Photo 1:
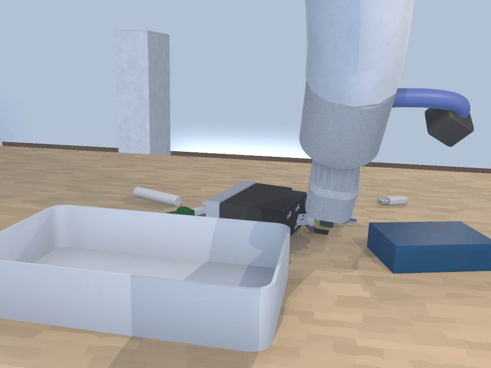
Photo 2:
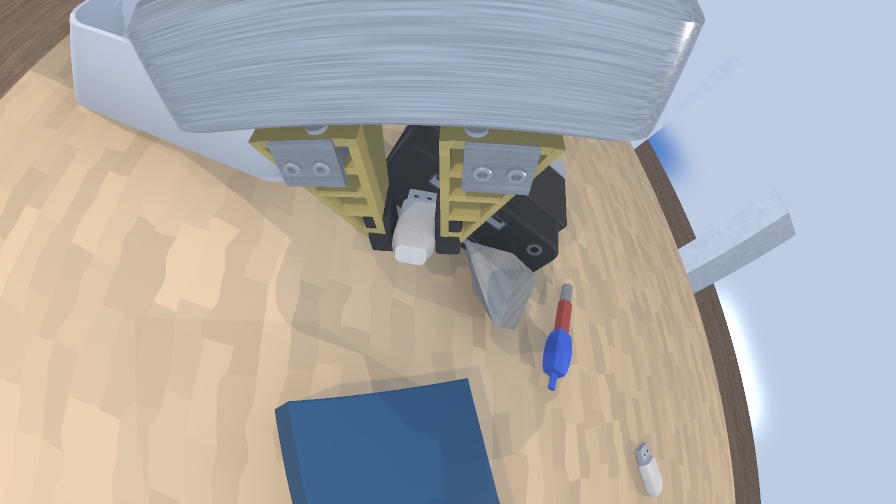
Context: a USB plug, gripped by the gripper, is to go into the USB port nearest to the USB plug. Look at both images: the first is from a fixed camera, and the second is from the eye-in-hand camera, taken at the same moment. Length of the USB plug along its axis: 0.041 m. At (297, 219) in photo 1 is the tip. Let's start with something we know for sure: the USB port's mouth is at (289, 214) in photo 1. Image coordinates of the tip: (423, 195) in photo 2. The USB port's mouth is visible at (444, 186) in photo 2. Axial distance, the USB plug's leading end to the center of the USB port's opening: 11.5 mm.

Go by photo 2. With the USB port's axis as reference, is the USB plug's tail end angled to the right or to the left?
right

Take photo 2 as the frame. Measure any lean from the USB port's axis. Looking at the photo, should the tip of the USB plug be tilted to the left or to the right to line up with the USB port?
To the right.

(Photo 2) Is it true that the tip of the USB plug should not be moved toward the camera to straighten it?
No

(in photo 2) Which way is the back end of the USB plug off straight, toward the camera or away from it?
Toward the camera, by 13°.

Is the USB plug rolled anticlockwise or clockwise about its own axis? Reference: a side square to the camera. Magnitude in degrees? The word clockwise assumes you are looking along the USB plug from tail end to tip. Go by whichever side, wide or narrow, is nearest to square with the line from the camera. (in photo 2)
anticlockwise, 3°

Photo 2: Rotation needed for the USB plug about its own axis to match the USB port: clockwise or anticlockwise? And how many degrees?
clockwise, 26°

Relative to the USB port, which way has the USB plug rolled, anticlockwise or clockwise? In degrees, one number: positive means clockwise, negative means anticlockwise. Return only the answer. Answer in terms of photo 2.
-26

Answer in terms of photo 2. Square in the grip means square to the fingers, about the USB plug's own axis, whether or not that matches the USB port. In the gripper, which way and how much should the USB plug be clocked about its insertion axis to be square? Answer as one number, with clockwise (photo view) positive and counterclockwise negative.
-8°

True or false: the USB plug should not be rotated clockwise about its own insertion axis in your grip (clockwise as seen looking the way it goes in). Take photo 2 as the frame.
True

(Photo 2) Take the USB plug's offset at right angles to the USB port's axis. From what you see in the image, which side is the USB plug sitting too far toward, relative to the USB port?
The left
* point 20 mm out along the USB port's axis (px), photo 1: (308, 217)
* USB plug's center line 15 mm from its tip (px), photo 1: (312, 218)
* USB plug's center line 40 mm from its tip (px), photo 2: (410, 254)
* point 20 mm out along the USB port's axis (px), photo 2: (433, 215)
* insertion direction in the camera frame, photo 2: [0.22, -0.72, 0.66]
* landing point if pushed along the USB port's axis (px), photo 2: (430, 179)
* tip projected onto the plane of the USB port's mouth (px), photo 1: (286, 218)
